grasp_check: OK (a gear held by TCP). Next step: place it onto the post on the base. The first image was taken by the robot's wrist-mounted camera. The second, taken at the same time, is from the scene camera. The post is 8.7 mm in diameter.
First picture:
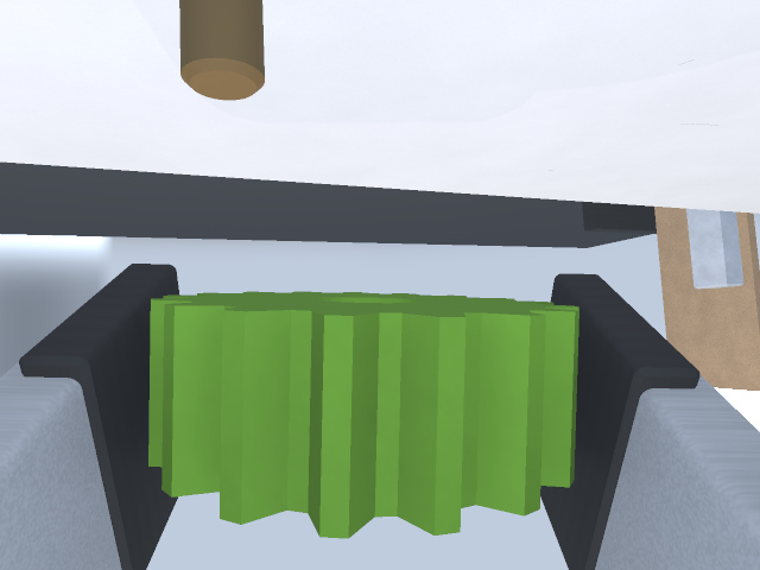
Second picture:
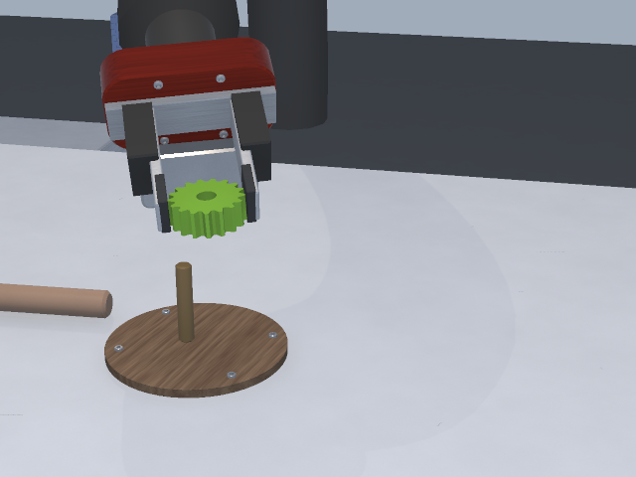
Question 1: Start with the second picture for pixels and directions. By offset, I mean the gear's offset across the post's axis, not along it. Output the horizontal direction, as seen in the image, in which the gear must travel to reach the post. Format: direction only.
left
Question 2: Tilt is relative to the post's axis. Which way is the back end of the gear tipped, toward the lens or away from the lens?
Toward the lens
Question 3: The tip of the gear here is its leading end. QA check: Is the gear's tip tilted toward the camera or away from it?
The tip is tilted 7° away from the camera.
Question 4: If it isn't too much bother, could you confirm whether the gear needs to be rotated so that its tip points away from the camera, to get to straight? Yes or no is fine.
No
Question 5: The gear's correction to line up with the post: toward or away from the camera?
Toward
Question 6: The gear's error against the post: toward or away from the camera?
Away
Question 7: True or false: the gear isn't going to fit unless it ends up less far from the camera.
True
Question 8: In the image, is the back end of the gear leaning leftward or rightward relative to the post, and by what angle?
Leftward, 3°
